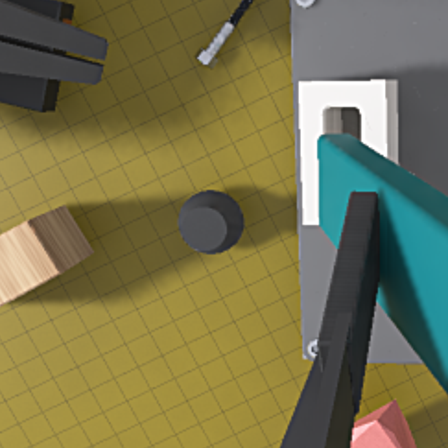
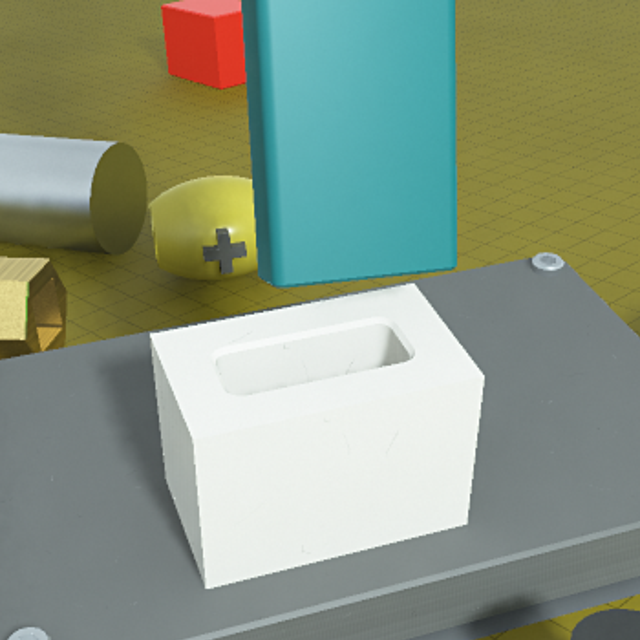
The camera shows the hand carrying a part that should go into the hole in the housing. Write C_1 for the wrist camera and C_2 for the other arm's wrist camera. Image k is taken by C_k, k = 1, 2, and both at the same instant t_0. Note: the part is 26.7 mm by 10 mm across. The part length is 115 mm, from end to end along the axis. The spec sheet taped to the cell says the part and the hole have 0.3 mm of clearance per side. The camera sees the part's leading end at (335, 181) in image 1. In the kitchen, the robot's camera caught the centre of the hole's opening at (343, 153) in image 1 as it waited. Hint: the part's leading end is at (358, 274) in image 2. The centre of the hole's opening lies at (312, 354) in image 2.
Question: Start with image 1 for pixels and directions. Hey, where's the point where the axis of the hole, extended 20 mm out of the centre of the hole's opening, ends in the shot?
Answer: (330, 160)

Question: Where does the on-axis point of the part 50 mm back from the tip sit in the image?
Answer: (378, 222)

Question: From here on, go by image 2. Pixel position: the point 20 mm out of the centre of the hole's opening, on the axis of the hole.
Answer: (312, 232)

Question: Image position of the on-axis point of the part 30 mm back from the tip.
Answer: (349, 45)

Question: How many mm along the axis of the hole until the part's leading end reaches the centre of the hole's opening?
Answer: 12.4 mm

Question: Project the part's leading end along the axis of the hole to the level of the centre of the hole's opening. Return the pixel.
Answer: (355, 347)

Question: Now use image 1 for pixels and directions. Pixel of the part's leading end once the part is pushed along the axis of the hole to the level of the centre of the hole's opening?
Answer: (343, 176)

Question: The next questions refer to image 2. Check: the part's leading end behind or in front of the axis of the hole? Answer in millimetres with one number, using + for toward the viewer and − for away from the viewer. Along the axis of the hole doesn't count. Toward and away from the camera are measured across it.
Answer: -2.0

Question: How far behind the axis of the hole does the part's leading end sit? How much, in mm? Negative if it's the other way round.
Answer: 2.0

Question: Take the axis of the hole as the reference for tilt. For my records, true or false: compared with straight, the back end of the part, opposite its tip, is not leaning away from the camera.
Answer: False

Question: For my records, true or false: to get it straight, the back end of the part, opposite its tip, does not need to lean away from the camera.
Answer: True

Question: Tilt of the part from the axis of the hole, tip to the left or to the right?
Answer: Right

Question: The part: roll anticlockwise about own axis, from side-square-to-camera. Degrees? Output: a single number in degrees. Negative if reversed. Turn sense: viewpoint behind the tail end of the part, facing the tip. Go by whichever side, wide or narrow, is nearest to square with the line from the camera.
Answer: 19

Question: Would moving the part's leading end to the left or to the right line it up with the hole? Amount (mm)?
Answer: Left, 6.2 mm

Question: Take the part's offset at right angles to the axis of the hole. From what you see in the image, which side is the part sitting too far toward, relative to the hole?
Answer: The right
